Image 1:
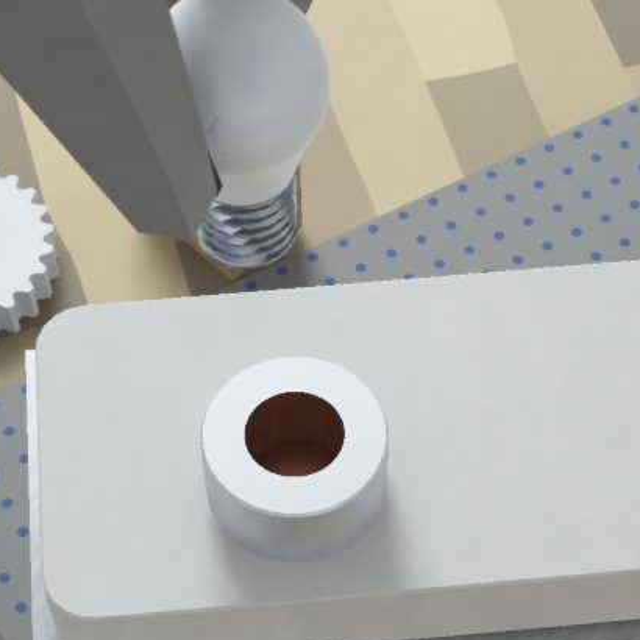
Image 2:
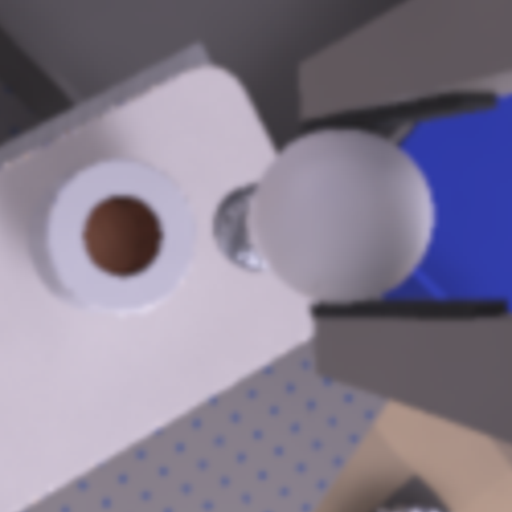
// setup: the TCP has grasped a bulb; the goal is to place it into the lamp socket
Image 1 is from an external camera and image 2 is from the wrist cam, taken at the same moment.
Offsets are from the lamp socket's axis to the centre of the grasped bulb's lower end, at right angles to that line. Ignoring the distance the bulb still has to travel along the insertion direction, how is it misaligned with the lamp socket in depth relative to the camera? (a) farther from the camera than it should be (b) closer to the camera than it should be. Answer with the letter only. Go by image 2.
a
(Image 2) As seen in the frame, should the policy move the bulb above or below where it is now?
Above
